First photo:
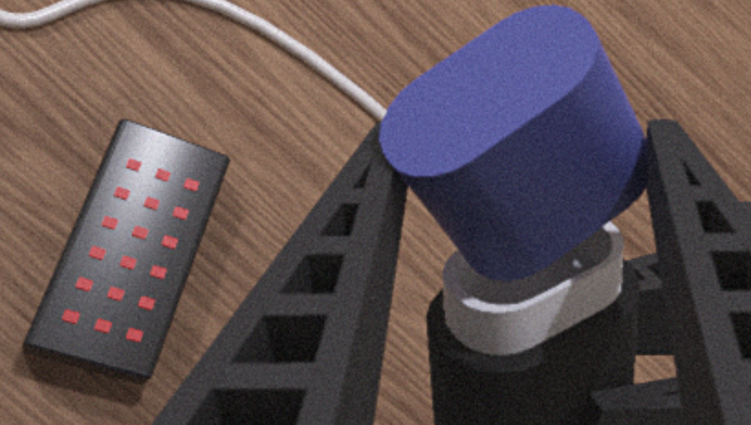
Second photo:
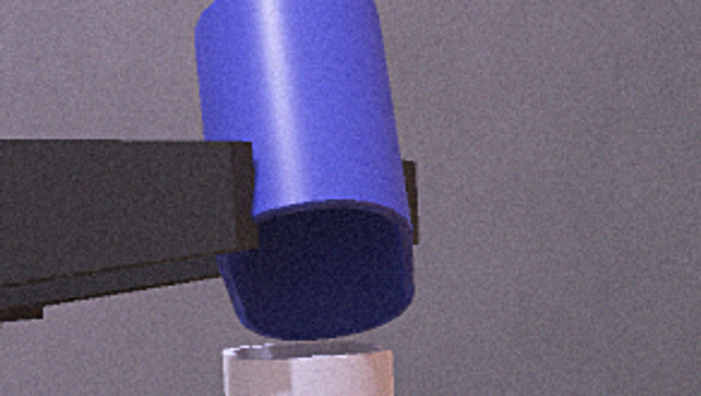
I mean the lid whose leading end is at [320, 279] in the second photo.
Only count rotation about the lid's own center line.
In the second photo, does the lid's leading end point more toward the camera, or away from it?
toward

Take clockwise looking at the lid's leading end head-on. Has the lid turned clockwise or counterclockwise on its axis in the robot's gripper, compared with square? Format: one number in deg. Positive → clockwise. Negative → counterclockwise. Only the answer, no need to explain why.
28

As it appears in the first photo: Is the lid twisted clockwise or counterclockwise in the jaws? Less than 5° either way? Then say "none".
counterclockwise
